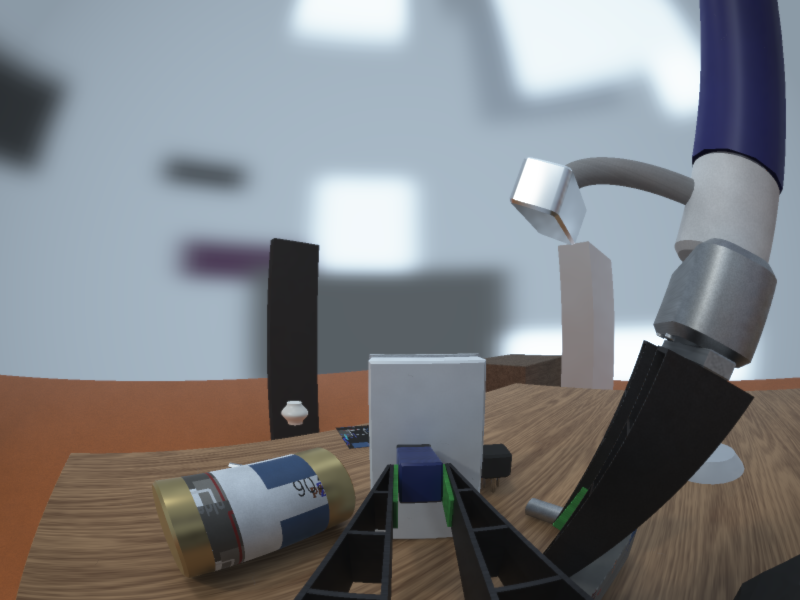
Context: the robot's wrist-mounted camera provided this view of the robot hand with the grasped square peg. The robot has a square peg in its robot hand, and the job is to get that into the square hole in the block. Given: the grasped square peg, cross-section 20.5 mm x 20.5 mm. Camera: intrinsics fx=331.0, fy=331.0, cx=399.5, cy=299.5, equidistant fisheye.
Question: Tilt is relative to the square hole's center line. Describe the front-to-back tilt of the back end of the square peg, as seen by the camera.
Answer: Leaning toward the camera
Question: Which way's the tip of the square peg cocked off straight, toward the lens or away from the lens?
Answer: Away
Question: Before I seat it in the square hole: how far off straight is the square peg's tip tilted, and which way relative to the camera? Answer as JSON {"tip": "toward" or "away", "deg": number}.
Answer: {"tip": "away", "deg": 10}
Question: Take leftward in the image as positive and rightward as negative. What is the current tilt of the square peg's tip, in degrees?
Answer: 3°
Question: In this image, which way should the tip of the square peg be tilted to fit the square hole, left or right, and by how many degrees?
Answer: Right, 3 degrees
